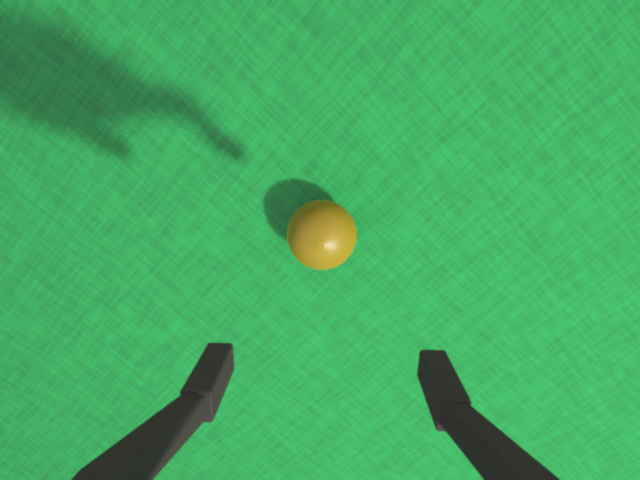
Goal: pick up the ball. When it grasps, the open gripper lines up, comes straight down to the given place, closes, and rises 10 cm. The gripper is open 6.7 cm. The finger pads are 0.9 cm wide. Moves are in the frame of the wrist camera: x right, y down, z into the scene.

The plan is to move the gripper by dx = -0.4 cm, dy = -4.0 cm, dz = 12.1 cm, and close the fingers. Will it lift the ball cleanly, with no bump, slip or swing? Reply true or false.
true

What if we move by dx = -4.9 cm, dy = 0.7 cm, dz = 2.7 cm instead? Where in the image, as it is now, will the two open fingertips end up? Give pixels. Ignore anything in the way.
(137, 353) and (289, 358)

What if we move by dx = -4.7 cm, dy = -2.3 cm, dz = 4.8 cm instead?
(161, 279) and (295, 283)

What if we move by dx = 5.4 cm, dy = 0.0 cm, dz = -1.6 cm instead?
(389, 372) and (600, 380)

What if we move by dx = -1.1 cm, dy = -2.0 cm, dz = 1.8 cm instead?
(218, 295) and (380, 300)

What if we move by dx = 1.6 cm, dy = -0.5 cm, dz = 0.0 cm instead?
(277, 343) and (461, 349)

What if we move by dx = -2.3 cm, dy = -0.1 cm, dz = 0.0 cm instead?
(172, 353) and (355, 360)

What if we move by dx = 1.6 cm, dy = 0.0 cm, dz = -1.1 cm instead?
(274, 367) and (476, 374)
